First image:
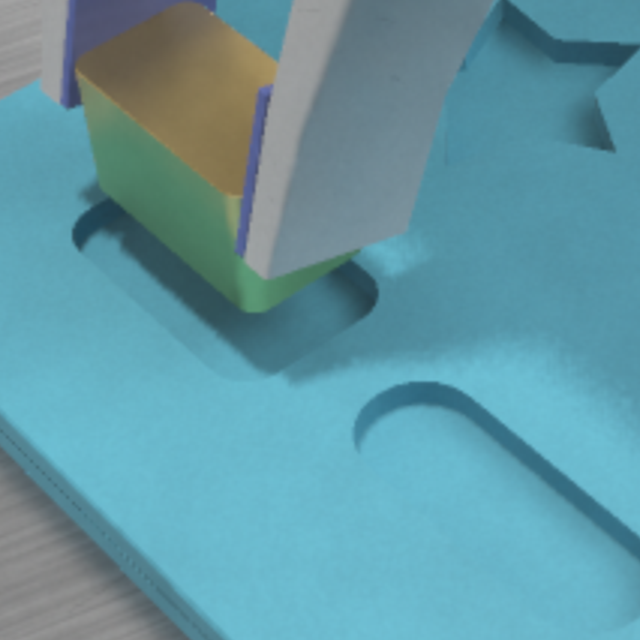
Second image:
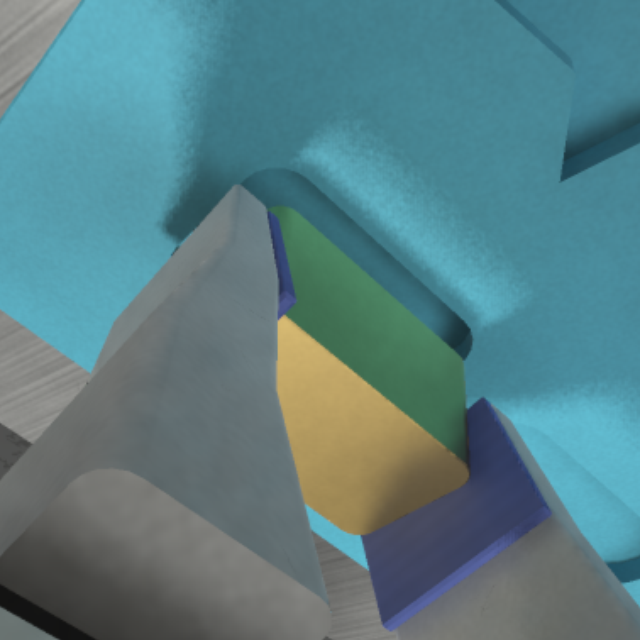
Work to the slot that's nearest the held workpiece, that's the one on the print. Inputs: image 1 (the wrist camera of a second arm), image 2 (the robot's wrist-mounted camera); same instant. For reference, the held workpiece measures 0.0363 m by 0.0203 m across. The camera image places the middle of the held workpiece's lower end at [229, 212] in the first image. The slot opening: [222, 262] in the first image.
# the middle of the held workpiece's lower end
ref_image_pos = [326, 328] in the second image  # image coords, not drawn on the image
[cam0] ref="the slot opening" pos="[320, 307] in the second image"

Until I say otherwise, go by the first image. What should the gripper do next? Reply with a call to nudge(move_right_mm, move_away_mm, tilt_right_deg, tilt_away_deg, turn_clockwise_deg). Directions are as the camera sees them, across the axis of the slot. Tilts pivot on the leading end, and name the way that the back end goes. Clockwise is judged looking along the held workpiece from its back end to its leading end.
nudge(-1.9, -1.6, 0, 0, 0)
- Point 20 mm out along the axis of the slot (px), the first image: [205, 151]
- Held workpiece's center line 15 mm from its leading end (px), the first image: [216, 127]
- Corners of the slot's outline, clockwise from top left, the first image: [54, 228], [206, 141], [397, 296], [240, 396]
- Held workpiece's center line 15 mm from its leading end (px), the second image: [316, 402]
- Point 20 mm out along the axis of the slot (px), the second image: [307, 400]
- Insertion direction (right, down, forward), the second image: [0.18, -0.68, 0.71]
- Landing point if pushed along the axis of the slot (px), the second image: [330, 296]
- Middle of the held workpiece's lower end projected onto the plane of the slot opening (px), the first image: [234, 251]
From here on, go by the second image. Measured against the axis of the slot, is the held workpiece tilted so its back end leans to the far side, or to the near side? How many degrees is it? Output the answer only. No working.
0°
